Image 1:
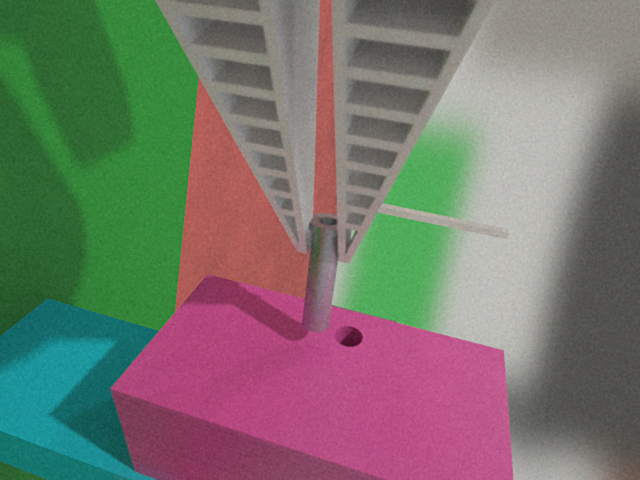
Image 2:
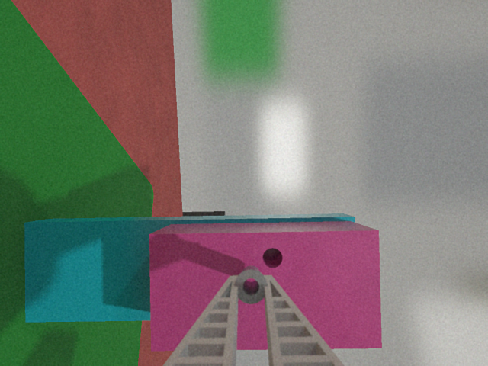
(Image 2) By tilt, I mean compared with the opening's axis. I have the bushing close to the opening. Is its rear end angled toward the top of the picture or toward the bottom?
Top
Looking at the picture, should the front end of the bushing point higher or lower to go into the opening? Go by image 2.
higher
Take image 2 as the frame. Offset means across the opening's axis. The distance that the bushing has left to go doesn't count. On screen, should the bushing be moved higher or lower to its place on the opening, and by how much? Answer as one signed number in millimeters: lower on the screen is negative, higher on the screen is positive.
+5.9 mm
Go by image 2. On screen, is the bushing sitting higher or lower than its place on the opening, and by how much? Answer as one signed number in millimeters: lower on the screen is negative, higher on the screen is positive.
-5.9 mm
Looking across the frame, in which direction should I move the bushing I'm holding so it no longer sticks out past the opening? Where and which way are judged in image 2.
To the right.
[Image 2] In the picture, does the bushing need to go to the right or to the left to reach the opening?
It needs to go to the right.
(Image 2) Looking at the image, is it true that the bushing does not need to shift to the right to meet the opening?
No
